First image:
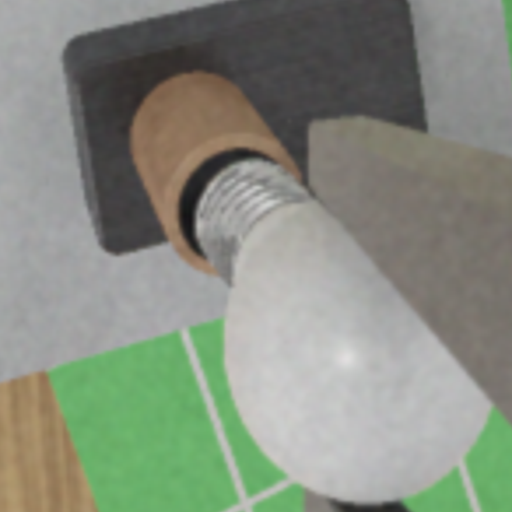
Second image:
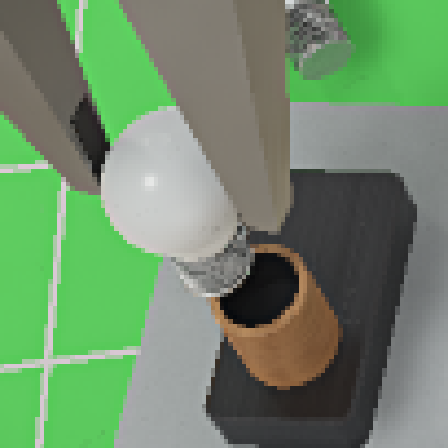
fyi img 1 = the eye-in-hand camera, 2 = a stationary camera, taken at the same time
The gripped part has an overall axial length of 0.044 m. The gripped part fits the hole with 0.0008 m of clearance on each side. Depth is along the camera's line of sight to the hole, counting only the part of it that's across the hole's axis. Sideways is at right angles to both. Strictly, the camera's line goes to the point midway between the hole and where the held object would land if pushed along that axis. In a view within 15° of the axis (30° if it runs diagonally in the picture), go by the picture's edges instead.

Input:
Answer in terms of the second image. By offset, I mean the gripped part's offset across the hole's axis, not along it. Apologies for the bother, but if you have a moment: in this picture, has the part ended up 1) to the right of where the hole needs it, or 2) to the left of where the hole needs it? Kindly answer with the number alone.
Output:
2

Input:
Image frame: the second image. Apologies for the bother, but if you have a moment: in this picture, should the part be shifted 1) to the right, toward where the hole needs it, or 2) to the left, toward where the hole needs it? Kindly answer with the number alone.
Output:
1

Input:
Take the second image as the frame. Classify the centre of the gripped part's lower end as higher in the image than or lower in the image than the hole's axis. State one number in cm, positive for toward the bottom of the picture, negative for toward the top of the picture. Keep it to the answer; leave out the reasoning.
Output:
+0.07

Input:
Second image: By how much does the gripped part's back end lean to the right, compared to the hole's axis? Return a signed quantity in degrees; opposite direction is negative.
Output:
+1

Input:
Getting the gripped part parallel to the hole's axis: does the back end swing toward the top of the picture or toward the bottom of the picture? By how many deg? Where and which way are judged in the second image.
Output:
6° down

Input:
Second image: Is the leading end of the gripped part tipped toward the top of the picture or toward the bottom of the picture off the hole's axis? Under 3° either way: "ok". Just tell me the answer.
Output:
Down
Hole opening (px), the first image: [235, 206]
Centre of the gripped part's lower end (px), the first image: [247, 213]
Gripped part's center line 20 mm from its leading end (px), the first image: [316, 291]
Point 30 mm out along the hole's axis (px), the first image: [305, 325]
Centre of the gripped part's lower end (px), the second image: [216, 266]
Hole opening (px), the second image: [258, 289]
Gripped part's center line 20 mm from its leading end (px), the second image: [191, 210]
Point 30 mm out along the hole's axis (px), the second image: [215, 222]
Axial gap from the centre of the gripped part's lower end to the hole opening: 1.20 cm
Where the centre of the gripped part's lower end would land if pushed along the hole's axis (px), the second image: [233, 292]
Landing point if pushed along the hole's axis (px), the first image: [223, 173]
